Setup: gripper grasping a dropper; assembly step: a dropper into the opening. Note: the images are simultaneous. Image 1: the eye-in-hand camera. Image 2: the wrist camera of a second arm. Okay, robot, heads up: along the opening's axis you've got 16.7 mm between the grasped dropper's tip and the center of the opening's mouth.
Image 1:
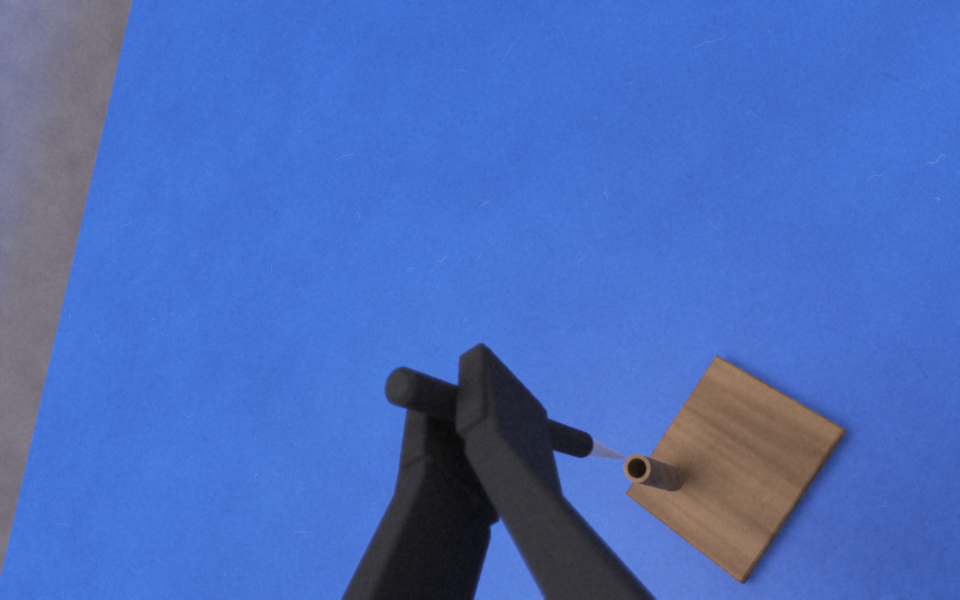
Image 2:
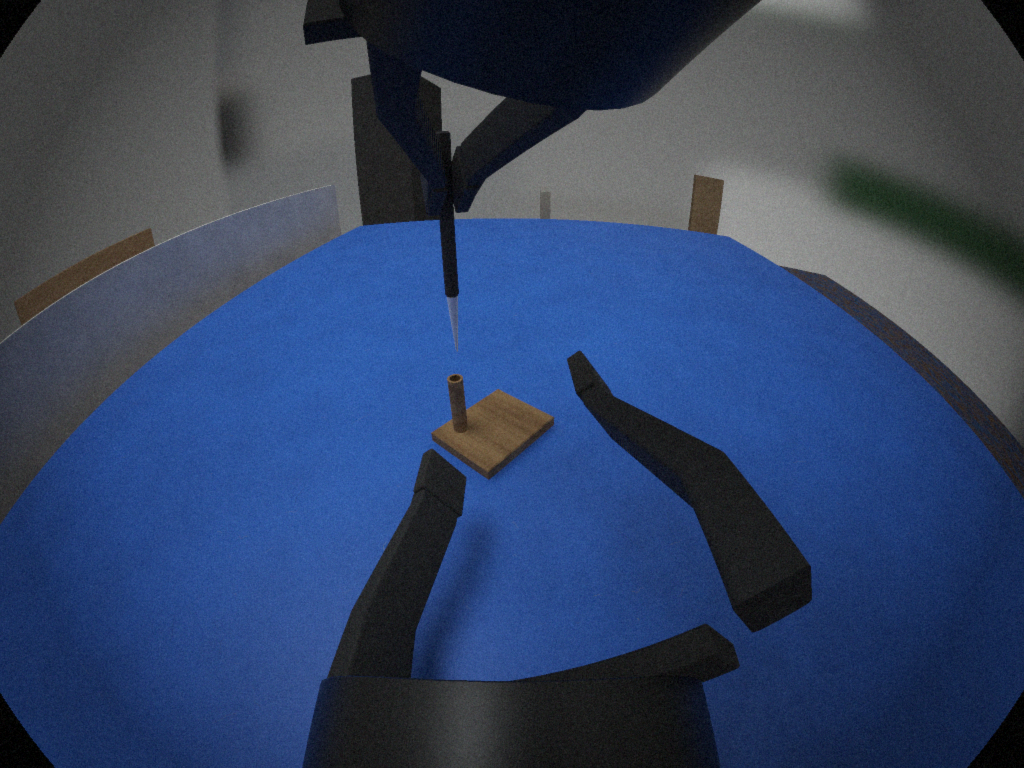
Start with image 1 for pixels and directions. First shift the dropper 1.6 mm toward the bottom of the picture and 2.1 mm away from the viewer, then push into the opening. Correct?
Yes. It's already straight, so go ahead.
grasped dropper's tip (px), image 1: [625, 458]
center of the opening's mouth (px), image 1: [636, 468]
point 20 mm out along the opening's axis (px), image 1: [613, 460]
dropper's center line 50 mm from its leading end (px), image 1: [549, 434]
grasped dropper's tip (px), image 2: [457, 350]
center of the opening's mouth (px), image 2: [455, 378]
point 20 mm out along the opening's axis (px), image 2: [451, 346]
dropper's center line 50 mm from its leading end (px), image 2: [449, 257]
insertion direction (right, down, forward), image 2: [0.01, 0.83, 0.55]
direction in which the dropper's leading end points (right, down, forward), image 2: [0.01, 0.83, 0.55]
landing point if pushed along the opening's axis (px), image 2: [459, 377]
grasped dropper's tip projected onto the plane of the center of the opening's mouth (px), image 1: [644, 465]
